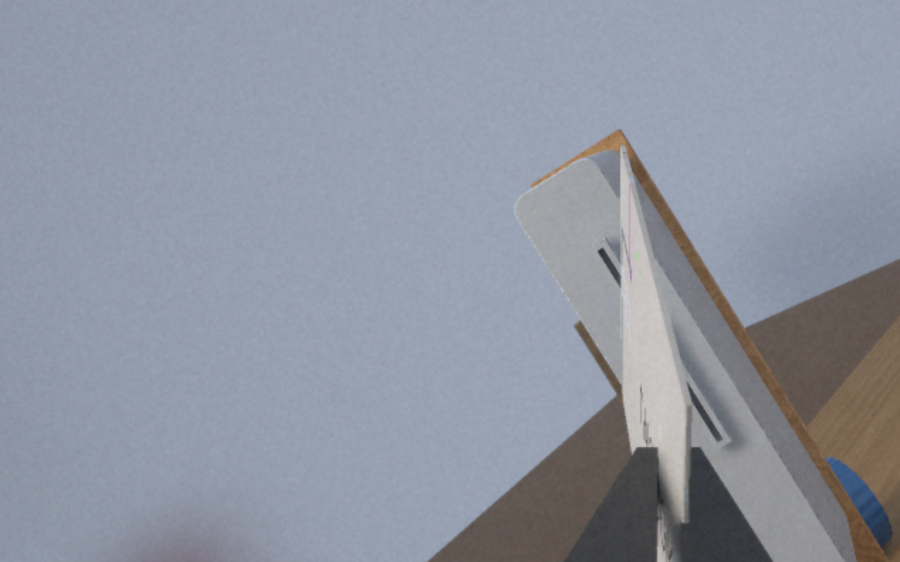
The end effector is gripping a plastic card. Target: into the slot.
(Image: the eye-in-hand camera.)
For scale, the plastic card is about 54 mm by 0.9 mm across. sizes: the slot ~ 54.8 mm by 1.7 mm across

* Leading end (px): (623, 274)
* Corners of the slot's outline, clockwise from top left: (598, 253), (604, 249), (721, 437), (716, 440)
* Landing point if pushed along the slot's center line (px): (646, 243)

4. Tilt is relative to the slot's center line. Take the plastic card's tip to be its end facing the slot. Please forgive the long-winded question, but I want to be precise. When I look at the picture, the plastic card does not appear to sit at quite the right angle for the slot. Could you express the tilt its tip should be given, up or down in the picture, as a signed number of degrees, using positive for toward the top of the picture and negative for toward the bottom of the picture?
-18°

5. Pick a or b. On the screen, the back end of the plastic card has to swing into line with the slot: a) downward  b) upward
b

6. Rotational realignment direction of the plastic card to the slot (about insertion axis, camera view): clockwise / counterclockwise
counterclockwise

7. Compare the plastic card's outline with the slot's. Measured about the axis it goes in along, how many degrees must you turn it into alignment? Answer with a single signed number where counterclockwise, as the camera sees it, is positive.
+32 degrees

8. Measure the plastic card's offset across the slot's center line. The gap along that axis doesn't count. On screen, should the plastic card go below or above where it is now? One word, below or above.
below

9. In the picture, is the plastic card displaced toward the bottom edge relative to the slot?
No

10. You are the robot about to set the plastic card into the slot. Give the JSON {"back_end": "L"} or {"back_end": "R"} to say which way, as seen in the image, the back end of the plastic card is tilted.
{"back_end": "R"}

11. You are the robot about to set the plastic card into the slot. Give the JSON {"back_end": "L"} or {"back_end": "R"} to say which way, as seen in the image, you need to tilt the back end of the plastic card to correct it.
{"back_end": "L"}
